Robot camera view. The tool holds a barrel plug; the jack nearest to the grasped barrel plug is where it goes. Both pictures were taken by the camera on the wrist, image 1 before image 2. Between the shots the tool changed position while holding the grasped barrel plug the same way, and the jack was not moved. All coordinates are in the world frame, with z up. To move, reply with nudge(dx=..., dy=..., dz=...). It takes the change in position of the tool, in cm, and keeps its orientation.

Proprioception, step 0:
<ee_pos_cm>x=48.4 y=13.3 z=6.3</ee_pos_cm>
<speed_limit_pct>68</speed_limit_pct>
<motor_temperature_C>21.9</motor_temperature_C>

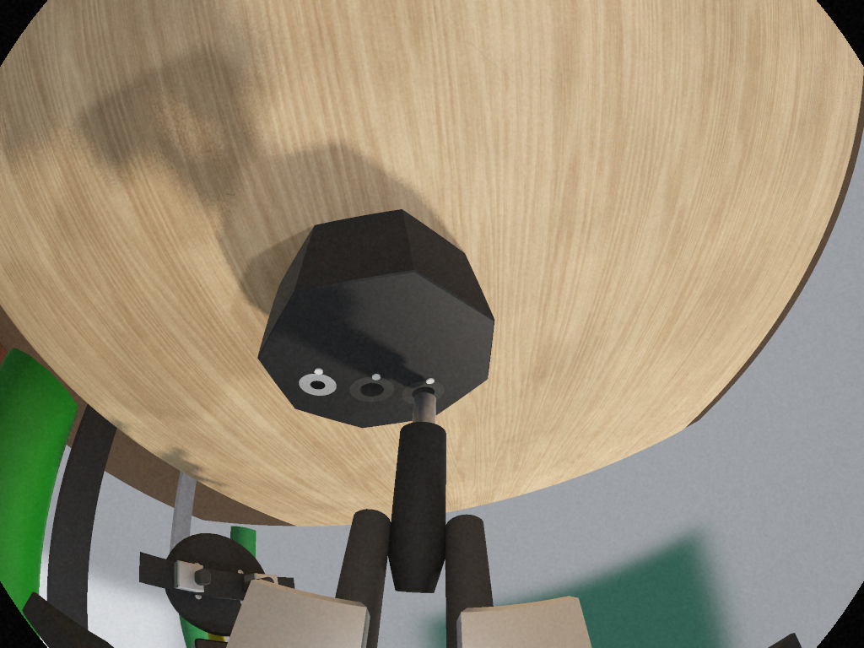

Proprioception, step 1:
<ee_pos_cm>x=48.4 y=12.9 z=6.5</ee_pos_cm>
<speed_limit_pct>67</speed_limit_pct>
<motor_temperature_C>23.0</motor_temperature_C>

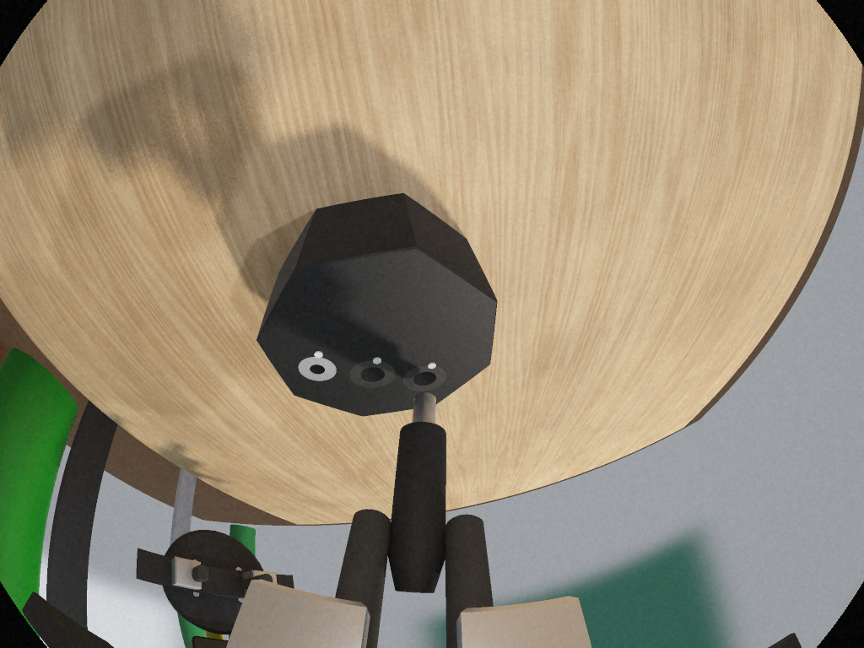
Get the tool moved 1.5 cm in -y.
nudge(dx=0.0, dy=-1.5, dz=0.0)
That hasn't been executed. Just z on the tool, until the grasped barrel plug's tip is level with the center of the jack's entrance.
nudge(dx=0.0, dy=0.0, dz=-0.5)
